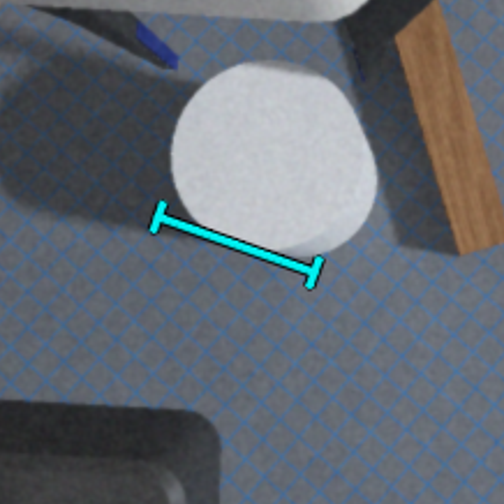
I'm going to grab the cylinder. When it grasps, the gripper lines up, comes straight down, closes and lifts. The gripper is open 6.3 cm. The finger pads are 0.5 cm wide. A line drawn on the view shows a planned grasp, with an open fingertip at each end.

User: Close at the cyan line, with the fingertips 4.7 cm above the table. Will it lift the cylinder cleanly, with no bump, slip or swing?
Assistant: No.
